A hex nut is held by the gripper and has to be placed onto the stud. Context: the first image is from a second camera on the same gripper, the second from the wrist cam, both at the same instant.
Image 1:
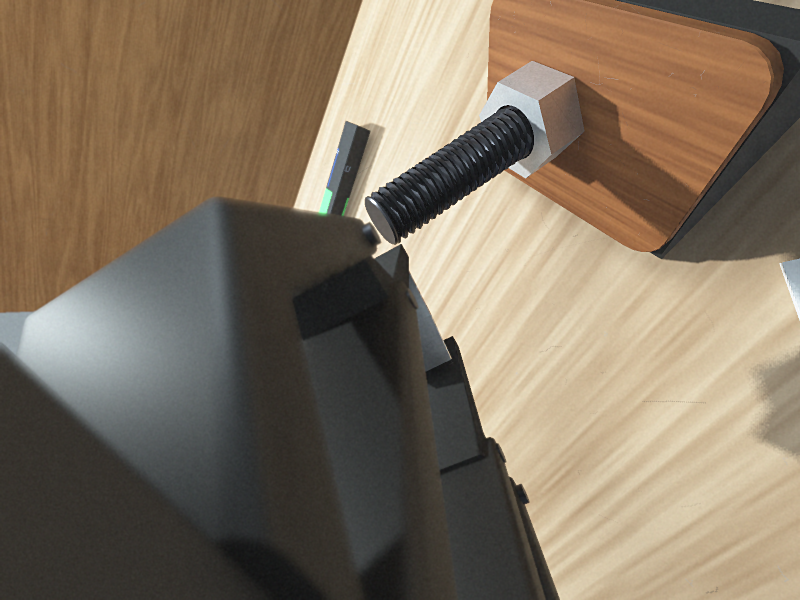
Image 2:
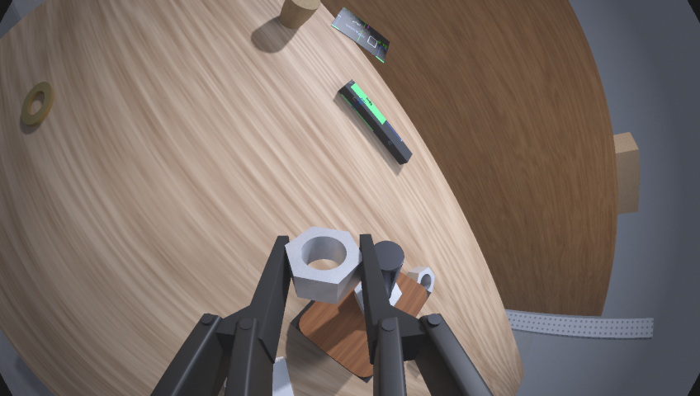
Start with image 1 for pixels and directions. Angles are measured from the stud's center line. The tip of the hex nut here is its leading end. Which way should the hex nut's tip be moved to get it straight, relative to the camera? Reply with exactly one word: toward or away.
away

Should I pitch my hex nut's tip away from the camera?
Yes.

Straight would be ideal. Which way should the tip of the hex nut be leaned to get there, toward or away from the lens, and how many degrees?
Away from the lens, 13°

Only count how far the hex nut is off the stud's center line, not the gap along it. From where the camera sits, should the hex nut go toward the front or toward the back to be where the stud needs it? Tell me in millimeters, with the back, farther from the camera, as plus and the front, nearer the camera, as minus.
+2.8 mm

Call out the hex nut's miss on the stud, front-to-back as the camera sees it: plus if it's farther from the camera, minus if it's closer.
-2.8 mm

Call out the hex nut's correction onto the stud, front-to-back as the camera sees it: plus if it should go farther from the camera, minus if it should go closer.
+2.8 mm

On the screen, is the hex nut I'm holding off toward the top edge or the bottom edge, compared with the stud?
bottom

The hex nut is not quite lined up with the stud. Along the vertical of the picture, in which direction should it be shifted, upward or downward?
Upward

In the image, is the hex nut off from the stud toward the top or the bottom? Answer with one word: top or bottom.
bottom

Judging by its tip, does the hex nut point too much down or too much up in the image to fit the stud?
down

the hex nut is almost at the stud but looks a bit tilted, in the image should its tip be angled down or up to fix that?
its tip should be angled up.

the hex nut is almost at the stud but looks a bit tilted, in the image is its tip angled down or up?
its tip is angled down.
